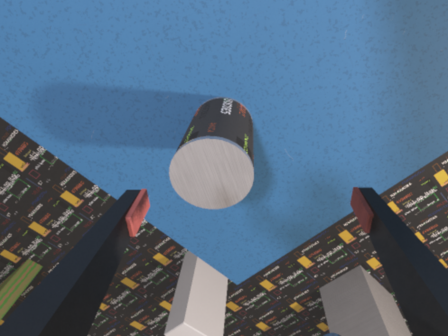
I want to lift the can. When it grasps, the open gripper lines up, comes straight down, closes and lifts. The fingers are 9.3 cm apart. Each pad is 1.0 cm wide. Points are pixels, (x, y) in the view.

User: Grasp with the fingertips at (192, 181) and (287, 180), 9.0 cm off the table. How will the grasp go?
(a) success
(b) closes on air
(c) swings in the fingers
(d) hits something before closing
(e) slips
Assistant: d
